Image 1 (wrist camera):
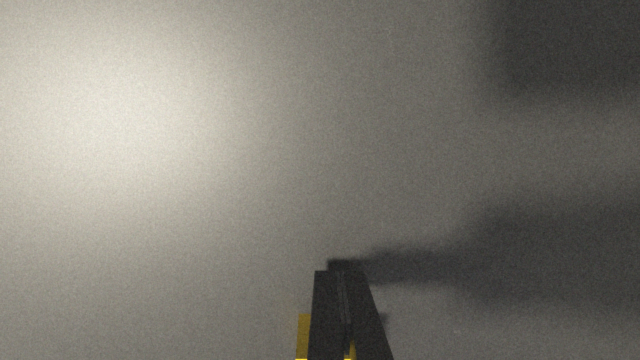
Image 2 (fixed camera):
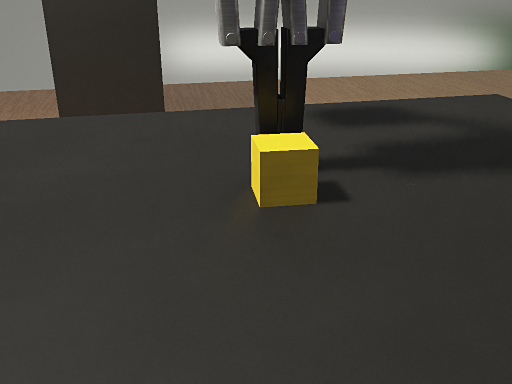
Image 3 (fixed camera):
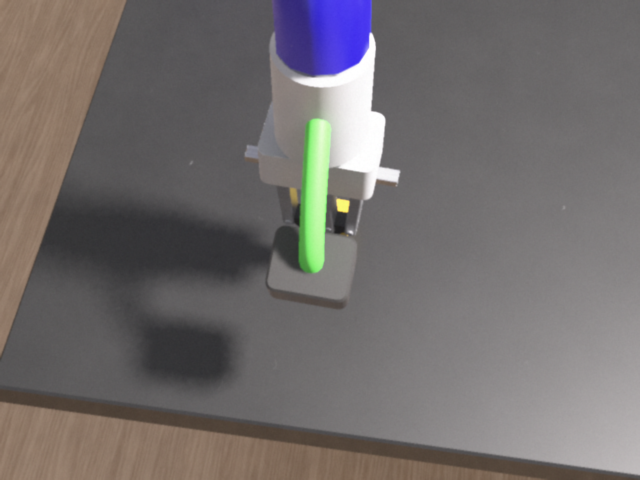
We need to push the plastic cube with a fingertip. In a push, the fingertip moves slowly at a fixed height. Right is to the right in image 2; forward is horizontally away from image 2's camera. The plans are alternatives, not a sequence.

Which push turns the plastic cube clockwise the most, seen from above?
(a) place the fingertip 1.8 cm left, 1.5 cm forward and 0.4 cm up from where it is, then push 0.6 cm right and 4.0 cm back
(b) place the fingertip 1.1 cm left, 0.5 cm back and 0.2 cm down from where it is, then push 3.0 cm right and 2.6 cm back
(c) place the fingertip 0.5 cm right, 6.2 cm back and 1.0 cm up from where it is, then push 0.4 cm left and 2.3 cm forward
(b)

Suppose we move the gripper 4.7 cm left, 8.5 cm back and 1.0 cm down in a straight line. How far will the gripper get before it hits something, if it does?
About 1.8 cm

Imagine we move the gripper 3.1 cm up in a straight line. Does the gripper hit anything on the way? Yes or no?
No

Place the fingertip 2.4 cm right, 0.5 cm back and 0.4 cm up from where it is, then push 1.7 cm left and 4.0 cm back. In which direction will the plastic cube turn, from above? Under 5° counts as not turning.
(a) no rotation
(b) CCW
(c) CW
c

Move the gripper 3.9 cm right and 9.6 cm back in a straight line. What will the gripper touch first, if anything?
The plastic cube

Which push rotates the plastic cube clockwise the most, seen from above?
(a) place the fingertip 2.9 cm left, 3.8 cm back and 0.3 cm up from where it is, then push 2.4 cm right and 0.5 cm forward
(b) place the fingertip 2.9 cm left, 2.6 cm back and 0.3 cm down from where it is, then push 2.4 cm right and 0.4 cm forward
(b)

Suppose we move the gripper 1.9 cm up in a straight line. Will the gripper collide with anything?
No.

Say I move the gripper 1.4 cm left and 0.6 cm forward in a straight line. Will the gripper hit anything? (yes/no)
no
